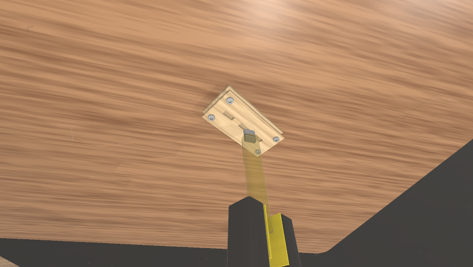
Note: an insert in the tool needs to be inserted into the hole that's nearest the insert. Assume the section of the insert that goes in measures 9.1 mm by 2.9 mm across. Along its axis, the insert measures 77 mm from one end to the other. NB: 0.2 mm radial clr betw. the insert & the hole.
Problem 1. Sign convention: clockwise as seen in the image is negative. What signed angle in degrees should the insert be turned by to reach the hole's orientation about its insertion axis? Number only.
-22
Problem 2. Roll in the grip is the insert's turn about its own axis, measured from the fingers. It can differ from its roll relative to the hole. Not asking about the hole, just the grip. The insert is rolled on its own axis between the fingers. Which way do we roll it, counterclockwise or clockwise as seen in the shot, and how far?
Clockwise, 21°
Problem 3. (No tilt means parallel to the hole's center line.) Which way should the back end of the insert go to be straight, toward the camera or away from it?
Toward the camera, by 12°.
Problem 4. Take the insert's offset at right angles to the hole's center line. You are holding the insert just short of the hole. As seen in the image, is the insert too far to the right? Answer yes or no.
Yes
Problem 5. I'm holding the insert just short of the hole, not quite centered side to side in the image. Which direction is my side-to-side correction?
Leftward.
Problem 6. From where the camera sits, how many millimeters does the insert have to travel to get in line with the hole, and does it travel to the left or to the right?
3.8 mm, to the left
